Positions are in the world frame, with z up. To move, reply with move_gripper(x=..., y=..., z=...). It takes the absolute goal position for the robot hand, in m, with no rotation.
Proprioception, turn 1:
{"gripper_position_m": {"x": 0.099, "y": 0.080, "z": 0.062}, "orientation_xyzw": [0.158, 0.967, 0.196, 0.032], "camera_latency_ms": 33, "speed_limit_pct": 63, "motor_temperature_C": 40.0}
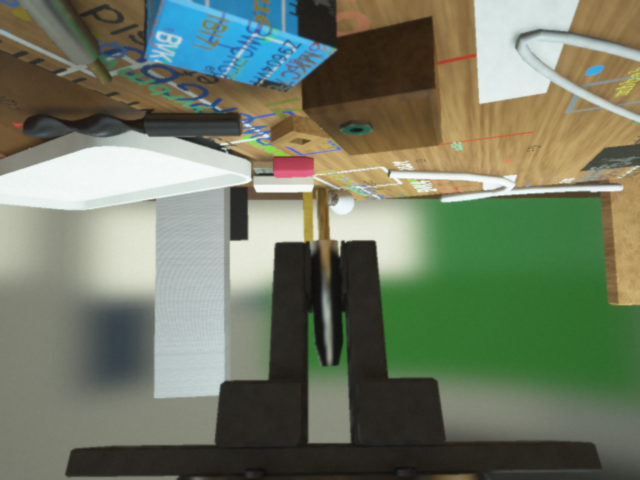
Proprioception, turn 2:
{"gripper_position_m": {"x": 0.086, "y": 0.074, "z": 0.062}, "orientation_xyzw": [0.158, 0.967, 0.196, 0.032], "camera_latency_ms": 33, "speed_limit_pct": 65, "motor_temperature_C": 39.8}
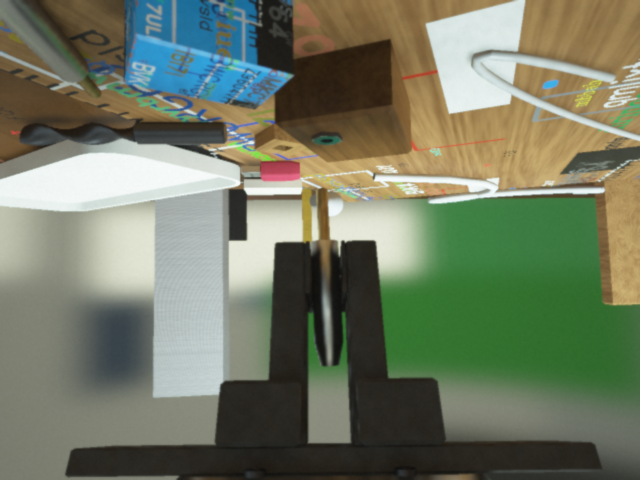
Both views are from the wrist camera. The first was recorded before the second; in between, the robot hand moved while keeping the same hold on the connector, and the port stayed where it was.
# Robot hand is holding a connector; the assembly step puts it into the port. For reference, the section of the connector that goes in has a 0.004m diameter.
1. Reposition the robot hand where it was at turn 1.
move_gripper(x=0.099, y=0.080, z=0.062)
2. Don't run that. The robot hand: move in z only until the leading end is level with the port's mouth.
move_gripper(x=0.086, y=0.074, z=0.045)
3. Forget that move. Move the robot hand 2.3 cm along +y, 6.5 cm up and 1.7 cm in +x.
move_gripper(x=0.103, y=0.097, z=0.127)
